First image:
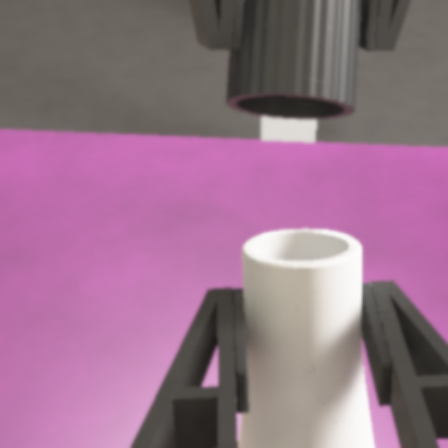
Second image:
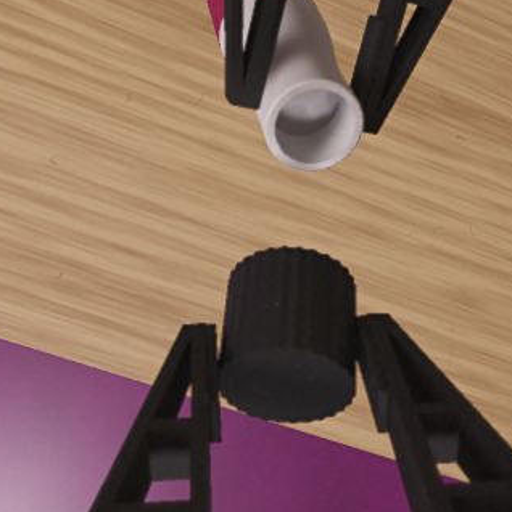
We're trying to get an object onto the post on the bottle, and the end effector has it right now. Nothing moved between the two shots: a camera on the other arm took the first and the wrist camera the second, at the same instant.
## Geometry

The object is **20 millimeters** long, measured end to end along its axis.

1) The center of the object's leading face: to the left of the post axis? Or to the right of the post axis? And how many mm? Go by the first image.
Left, 1.2 mm

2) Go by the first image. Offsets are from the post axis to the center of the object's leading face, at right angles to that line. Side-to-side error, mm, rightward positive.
-1.2 mm

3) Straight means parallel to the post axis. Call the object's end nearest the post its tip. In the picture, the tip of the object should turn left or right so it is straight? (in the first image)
right

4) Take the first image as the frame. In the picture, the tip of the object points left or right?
left

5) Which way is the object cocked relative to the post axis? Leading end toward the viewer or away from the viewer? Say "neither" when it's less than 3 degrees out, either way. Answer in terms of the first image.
Toward

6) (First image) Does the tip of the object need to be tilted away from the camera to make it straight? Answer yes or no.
yes

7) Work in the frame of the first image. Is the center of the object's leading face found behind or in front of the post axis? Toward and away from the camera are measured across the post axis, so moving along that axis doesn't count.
Behind

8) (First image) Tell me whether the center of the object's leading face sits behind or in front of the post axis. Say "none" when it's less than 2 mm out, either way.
Behind
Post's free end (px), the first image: (301, 246)
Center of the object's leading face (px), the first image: (290, 107)
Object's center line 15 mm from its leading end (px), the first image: (295, 24)
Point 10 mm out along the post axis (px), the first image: (299, 183)
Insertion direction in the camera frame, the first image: [0.03, 0.97, 0.23]
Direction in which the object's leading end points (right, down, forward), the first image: [-0.06, 0.99, -0.14]
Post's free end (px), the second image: (314, 127)
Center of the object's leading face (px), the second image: (291, 287)
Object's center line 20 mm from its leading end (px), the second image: (286, 385)
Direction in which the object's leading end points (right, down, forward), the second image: [0.09, -0.71, 0.70]
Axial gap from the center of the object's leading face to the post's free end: 17.7 mm
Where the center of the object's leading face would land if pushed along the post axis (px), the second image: (276, 236)
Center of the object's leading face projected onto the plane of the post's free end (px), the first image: (292, 205)
